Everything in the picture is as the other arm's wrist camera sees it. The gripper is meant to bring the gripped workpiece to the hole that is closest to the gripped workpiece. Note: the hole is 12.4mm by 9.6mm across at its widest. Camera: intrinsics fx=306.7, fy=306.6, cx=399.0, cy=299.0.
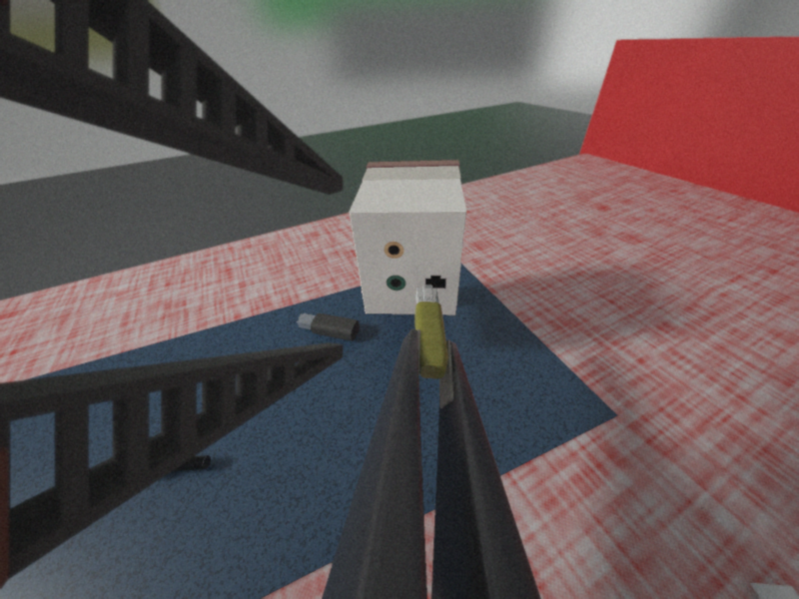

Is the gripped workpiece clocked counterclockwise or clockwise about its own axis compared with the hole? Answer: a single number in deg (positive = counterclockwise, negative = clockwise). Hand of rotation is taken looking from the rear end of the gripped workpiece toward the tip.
-7

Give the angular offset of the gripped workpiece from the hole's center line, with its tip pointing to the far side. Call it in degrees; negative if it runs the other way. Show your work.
Tip at (426, 291)
50 mm back along its center line: (432, 360)
If it were straight, that would be at (425, 361)
The difference has a component of 0.0 px to the near side
At about 1.35 px/mm, that's 0.0 / 1.35 = 0.0 mm
Its rear end leans asin(0.0 / 50) = 0° that way
=> 0

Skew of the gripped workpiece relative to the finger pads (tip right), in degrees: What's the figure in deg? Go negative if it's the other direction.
0

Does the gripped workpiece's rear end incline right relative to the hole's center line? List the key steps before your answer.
Tip at (426, 291)
50 mm back along its center line: (432, 360)
If it were straight, that would be at (425, 361)
The difference has a component of 6.4 px right
At about 2.18 px/mm, that's 6.4 / 2.18 = 2.9 mm
Its rear end leans asin(2.9 / 50) = 3° that way, so its tip points left
=> Yes

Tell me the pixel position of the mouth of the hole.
(435, 283)

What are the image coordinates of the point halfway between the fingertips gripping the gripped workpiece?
(429, 339)

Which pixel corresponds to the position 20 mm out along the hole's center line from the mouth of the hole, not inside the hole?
(436, 305)

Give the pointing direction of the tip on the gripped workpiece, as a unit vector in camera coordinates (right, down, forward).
[0.01, -0.65, 0.76]

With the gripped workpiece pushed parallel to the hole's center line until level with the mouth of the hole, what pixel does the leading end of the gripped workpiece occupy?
(426, 281)

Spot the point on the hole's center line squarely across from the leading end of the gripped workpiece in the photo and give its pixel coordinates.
(435, 294)
